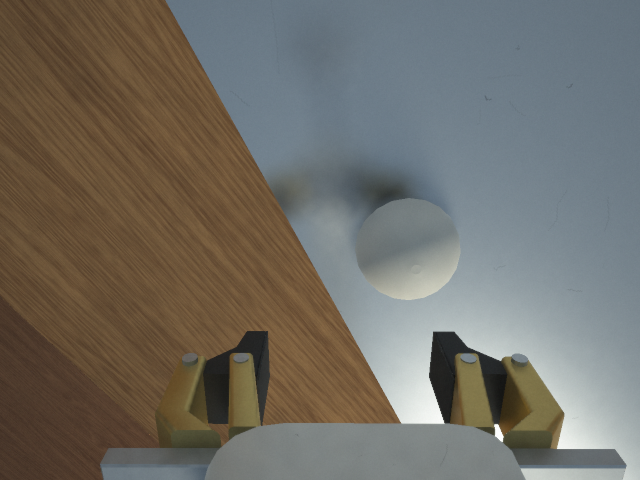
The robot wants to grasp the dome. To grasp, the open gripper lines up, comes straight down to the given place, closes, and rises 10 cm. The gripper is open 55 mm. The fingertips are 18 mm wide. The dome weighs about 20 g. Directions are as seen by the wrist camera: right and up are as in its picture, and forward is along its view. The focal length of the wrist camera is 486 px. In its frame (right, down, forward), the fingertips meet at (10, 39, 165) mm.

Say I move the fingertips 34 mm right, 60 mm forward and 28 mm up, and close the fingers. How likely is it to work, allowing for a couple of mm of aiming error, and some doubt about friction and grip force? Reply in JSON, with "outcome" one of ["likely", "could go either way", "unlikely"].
{"outcome": "unlikely"}

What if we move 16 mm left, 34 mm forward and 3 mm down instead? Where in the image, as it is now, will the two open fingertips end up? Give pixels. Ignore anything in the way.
(238, 342) and (372, 342)

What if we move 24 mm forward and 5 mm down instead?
(276, 353) and (417, 353)

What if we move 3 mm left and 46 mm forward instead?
(272, 329) and (399, 329)

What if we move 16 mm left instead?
(222, 354) and (384, 354)
